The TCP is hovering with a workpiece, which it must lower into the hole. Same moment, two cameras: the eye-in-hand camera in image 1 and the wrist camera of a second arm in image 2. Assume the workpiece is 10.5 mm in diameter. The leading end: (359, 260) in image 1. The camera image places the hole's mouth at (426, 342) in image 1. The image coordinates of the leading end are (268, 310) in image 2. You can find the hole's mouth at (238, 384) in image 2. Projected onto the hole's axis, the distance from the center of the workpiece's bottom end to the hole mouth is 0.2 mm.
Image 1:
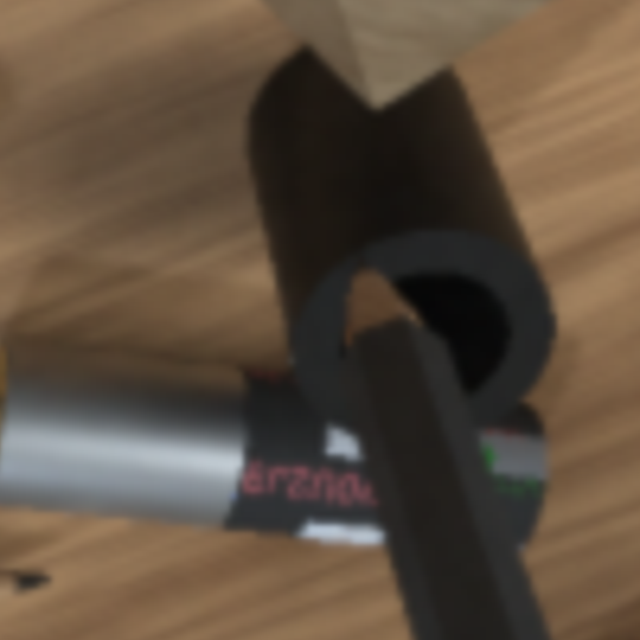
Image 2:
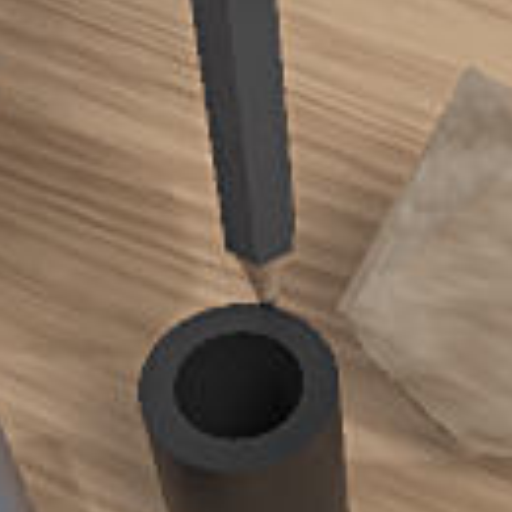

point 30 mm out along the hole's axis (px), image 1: (484, 528)
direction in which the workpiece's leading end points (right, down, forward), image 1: [-0.26, -0.56, 0.78]
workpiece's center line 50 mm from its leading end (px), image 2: (241, 65)
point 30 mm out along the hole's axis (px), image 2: (216, 251)
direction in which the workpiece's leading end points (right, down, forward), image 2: [0.00, 0.52, 0.85]
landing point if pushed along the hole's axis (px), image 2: (268, 310)
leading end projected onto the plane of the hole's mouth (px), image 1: (359, 260)

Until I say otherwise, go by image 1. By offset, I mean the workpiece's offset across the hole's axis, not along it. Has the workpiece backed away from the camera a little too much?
No

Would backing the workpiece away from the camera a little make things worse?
No

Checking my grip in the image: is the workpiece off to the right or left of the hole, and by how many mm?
Left, 4.1 mm

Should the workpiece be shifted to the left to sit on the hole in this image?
No
